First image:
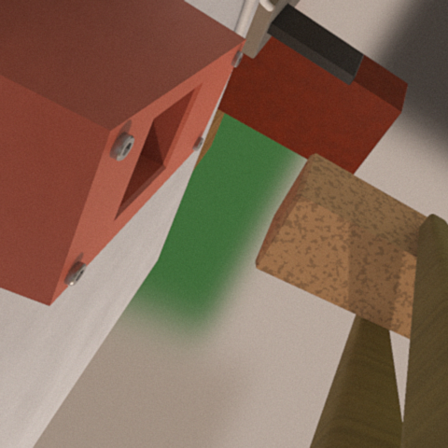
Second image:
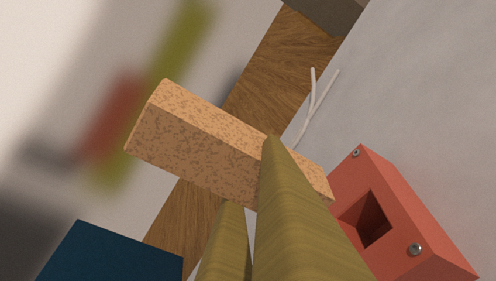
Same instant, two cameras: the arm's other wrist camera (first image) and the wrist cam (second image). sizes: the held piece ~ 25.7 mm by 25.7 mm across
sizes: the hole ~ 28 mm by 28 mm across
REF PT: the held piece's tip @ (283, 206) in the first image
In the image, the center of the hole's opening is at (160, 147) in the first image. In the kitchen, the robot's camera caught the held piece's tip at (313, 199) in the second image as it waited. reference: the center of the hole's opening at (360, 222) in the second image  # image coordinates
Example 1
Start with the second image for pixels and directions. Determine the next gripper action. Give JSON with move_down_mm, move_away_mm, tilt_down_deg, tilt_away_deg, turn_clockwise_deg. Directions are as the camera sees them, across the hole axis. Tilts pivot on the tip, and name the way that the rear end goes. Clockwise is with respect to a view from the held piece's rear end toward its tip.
{"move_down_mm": -0.8, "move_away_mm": -0.8, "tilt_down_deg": 0, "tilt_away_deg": 0, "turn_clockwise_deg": 0}
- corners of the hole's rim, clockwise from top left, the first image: (154, 121), (200, 85), (165, 167), (116, 216)
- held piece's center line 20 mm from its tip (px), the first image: (347, 239)
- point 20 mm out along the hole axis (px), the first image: (236, 186)
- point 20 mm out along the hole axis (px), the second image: (333, 208)
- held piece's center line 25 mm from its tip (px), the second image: (274, 179)
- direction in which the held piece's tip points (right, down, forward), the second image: [0.83, 0.46, 0.31]
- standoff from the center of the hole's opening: 33 mm
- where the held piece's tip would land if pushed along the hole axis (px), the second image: (358, 223)
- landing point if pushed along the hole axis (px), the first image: (162, 143)
